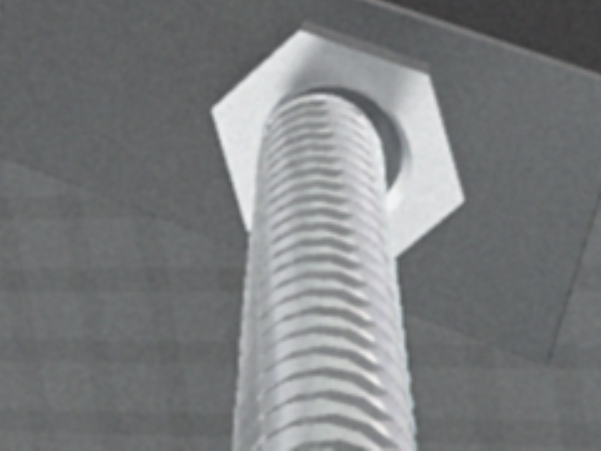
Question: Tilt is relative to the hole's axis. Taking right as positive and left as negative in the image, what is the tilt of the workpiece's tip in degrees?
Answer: -9.0°
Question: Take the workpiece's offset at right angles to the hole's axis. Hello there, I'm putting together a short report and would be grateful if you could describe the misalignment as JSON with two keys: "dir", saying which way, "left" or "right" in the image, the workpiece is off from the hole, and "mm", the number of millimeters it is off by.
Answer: {"dir": "left", "mm": 2.1}
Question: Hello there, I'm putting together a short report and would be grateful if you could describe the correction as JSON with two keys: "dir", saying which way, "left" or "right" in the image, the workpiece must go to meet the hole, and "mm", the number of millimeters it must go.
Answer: {"dir": "right", "mm": 2.1}
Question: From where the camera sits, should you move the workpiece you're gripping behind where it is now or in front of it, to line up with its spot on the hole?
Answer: Behind
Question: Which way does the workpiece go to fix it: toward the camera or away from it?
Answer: Away from the camera, 2.2 mm.
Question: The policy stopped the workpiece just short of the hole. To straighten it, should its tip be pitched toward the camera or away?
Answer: Its tip should be pitched toward the camera.
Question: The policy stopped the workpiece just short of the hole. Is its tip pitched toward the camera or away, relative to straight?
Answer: Its tip is pitched away from the camera.
